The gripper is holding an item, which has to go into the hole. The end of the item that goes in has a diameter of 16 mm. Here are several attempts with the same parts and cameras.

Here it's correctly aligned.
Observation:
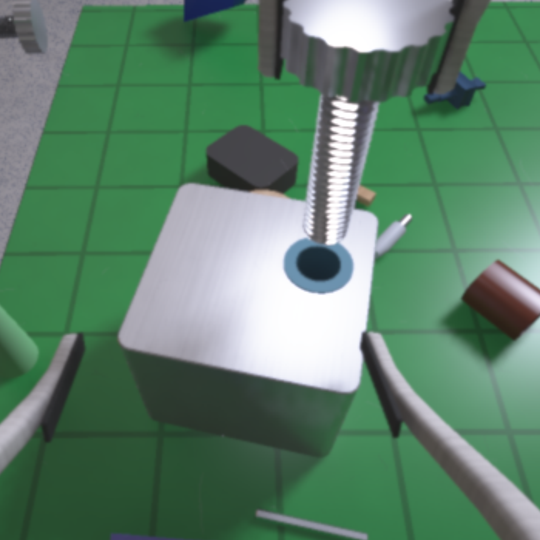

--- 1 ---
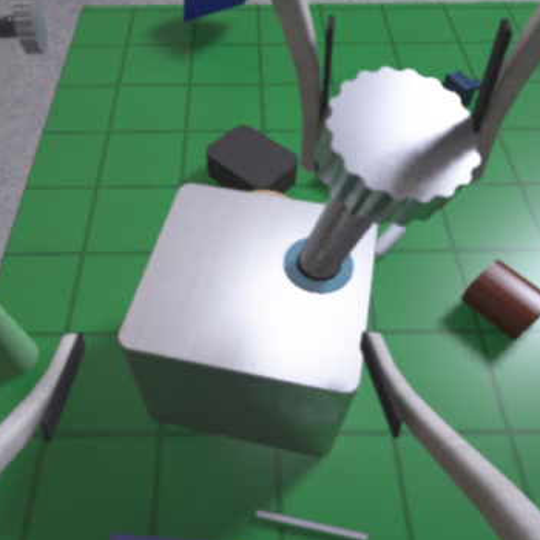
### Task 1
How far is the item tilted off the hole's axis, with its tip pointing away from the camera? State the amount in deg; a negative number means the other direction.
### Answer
+12
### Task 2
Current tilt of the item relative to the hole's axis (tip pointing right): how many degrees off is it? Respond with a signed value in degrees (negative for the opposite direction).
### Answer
-11
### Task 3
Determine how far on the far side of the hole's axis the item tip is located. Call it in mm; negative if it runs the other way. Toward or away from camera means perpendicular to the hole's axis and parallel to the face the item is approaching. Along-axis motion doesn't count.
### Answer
-0.4
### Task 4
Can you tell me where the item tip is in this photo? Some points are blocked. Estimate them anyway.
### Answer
[319, 259]
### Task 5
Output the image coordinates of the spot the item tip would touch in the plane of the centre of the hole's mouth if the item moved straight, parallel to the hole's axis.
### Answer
[318, 264]
